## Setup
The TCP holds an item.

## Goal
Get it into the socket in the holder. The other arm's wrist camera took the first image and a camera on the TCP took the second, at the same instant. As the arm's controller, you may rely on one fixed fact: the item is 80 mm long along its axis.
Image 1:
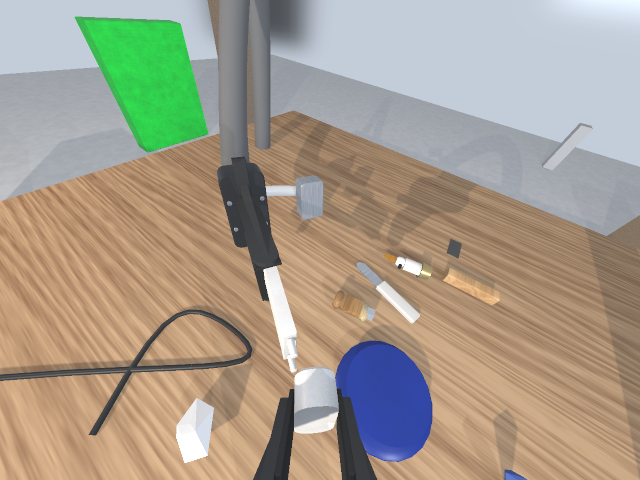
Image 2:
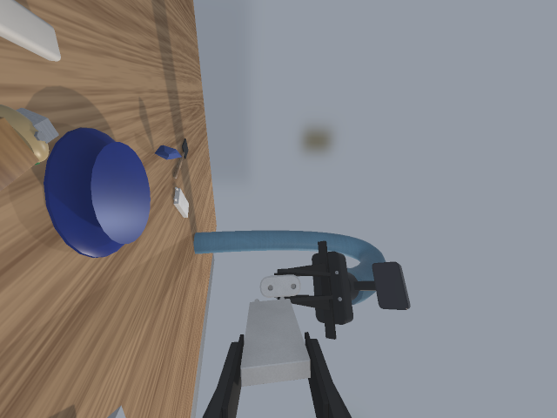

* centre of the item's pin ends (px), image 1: (294, 364)
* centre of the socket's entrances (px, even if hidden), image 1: (311, 381)
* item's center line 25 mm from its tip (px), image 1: (284, 326)
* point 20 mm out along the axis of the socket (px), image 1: (309, 344)
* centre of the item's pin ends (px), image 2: (269, 299)
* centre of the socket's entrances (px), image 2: (281, 287)
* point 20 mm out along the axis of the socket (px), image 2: (282, 288)
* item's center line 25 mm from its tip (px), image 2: (270, 314)
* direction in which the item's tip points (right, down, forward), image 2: [-0.09, 0.04, 1.00]
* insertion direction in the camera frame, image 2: [0.01, 0.31, 0.95]
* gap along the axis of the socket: 14.1 mm
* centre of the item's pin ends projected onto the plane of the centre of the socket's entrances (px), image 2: (270, 297)
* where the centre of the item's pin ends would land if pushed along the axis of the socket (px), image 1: (294, 391)
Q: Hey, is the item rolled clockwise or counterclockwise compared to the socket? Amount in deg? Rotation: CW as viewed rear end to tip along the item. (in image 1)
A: 0 degrees
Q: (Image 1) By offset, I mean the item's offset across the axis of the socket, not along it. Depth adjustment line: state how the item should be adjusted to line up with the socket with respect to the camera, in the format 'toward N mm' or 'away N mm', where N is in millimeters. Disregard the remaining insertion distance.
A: toward 11.4 mm
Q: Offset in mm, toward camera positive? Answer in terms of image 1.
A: -11.4 mm
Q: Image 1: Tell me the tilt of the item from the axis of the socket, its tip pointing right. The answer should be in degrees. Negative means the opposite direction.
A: 16
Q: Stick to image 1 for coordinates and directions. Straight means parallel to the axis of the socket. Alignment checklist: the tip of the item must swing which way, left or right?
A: left
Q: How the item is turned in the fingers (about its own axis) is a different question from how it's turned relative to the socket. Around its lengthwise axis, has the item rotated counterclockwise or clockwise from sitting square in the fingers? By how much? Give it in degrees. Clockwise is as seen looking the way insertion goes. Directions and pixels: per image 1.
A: 2 degrees counterclockwise
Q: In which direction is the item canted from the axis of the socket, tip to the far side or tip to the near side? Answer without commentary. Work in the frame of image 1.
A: far side
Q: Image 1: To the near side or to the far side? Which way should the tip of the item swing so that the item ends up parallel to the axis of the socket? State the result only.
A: near side
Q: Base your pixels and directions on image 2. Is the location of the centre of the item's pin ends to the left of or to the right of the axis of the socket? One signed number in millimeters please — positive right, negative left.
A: -11.1
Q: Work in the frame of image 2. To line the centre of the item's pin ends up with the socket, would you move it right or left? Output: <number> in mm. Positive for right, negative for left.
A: 11.1
